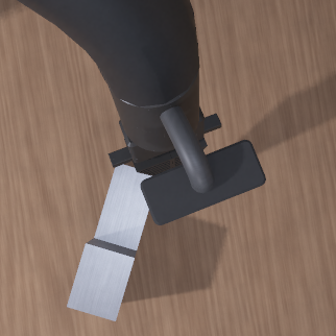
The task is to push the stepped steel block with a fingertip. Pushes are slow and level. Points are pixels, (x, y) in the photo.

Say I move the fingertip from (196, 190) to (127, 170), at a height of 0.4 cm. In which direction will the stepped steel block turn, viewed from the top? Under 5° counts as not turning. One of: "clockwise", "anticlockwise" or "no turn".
anticlockwise
